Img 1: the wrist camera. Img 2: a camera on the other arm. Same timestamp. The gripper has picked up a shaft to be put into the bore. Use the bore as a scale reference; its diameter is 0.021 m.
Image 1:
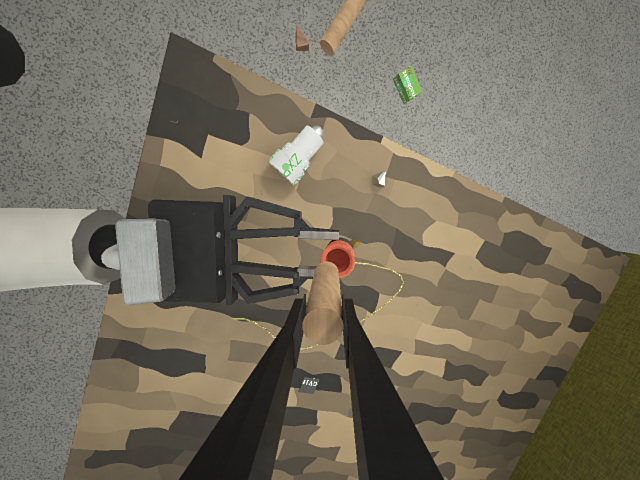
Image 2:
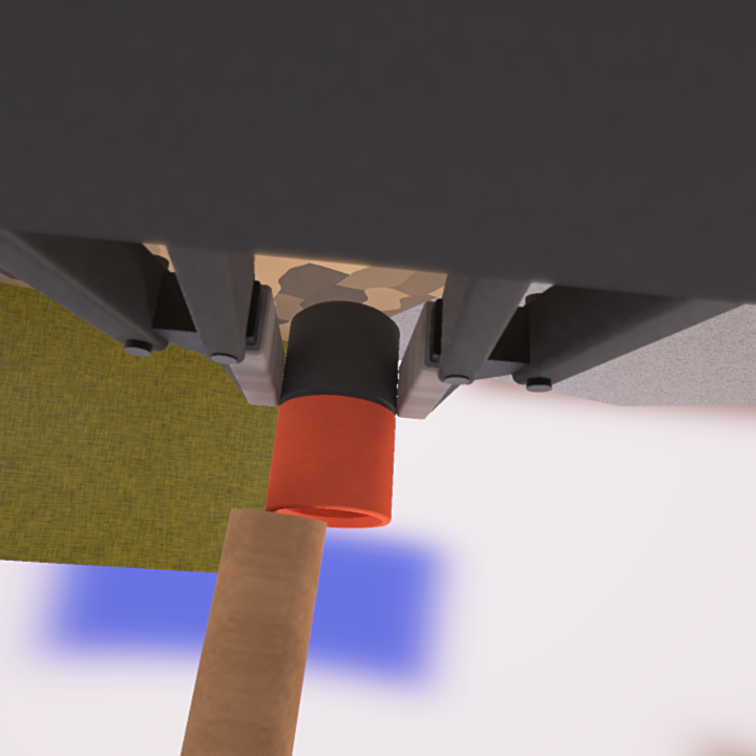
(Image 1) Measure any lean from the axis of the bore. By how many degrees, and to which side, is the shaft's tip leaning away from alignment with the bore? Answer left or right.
6 degrees, left
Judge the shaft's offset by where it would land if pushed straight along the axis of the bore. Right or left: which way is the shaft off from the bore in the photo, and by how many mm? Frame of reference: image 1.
Left, 5.6 mm
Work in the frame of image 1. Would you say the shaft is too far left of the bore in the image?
Yes
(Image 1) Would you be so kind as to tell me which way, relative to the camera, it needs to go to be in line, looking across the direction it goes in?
Toward the camera
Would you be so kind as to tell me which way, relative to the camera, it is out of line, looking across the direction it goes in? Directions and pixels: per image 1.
Away from the camera
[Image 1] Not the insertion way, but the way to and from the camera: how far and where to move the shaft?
12.2 mm closer to the camera
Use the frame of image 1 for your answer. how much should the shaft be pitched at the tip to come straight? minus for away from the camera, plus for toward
-2°
